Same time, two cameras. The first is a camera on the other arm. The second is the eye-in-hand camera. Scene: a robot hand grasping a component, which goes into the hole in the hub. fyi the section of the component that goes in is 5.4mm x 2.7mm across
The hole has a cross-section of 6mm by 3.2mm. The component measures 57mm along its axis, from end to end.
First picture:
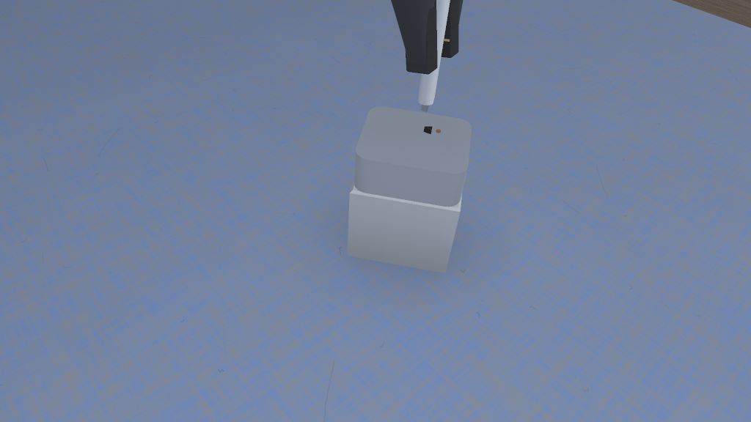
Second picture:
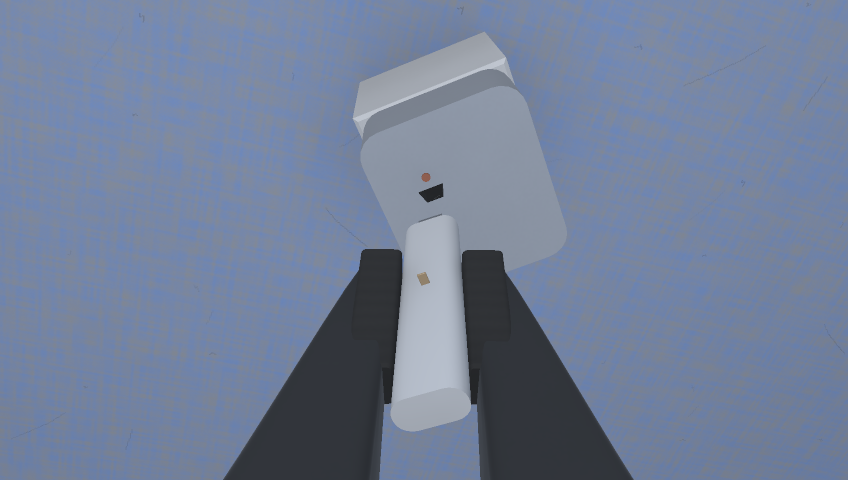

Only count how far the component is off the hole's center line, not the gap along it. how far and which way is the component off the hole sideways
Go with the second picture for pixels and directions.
1.0 mm left
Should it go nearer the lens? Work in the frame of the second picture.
Yes
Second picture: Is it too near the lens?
No
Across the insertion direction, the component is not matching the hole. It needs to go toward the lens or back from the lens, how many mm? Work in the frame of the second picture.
Toward the lens, 2.9 mm.
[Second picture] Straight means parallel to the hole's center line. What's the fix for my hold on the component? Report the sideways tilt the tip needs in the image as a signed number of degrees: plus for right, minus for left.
-4°
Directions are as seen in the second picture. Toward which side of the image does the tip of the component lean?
Right
